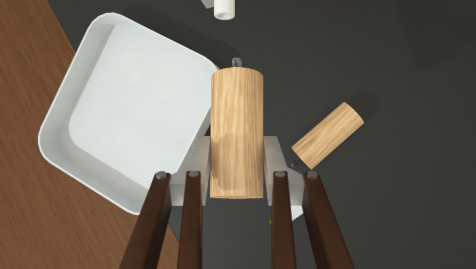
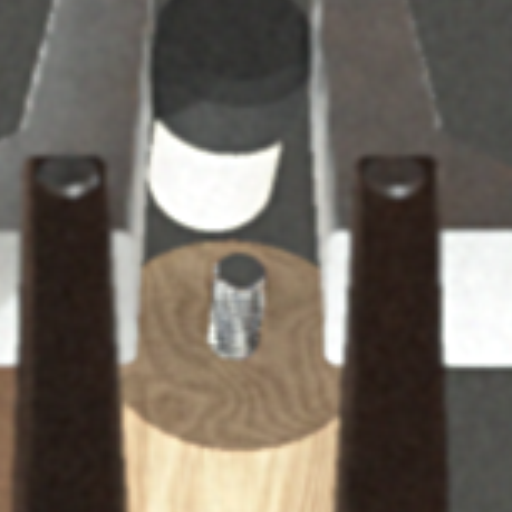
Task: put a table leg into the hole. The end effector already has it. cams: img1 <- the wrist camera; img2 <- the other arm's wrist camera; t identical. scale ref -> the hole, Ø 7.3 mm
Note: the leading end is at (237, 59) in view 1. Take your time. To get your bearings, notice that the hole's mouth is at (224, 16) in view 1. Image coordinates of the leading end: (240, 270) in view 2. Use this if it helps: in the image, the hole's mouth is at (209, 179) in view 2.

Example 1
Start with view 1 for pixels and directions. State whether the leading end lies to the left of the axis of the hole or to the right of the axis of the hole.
Right
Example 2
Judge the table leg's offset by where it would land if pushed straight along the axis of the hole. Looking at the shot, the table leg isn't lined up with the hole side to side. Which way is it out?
Right
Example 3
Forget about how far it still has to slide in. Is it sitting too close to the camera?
No
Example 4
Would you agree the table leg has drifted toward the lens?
No
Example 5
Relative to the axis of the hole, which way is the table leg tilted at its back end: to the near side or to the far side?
Near side
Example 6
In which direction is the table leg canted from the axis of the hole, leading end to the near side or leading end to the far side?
Far side
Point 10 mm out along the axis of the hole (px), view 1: (224, 32)
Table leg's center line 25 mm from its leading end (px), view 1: (237, 98)
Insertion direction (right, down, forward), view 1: [0.00, -1.00, 0.05]
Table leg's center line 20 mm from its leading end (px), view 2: (230, 386)
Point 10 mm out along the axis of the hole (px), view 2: (199, 233)
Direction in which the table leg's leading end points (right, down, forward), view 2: [0.06, -0.77, -0.63]
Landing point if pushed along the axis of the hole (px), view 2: (270, 137)
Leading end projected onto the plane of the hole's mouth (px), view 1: (237, 18)
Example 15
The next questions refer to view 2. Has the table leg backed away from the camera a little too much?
Yes
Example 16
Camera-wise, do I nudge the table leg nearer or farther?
nearer
